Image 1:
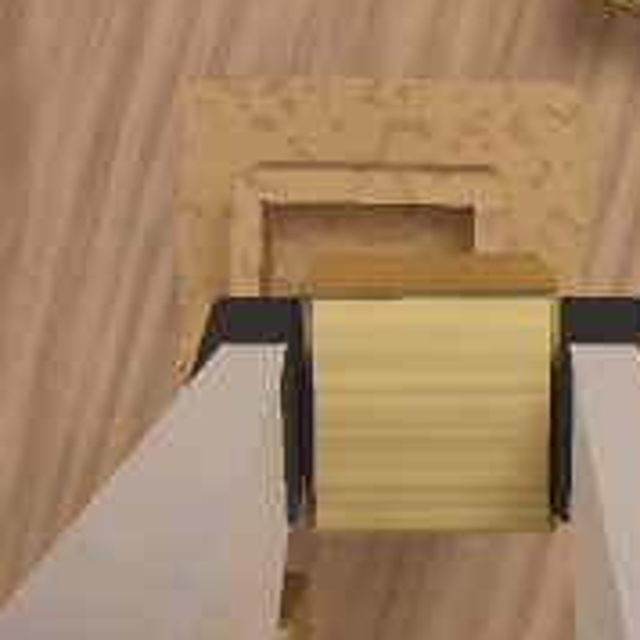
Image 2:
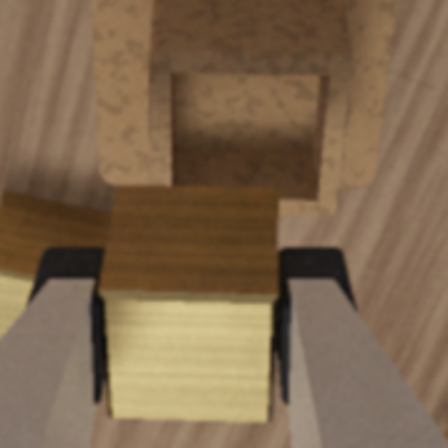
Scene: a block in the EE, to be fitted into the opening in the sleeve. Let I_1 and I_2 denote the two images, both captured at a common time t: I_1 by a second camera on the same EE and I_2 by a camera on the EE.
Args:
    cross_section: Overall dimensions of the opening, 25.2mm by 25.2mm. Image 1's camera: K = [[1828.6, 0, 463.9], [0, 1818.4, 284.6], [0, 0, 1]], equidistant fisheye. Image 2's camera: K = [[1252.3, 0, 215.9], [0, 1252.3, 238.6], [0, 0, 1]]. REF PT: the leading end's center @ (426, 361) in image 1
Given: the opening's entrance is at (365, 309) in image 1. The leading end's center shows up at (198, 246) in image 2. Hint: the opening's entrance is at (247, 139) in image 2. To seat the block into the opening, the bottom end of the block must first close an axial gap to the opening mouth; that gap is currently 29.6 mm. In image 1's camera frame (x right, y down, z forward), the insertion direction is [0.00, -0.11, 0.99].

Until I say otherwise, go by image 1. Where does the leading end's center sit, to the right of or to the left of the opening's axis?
Right
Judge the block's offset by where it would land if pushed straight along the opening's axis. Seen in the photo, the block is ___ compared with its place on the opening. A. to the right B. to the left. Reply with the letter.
A
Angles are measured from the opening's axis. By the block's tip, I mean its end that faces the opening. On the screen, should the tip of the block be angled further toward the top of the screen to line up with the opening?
No
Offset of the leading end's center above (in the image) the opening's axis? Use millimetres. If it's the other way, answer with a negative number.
-1.7
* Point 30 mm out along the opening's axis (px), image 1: (349, 346)
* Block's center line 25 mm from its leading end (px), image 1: (431, 414)
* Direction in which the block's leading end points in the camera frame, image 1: [-0.04, -0.15, 0.99]
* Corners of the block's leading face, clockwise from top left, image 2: (124, 186), (272, 189), (268, 302), (130, 298)
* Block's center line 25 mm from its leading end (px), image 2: (188, 363)
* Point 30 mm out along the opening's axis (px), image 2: (251, 256)
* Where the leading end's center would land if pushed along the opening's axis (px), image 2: (200, 131)
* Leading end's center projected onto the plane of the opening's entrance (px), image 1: (431, 323)
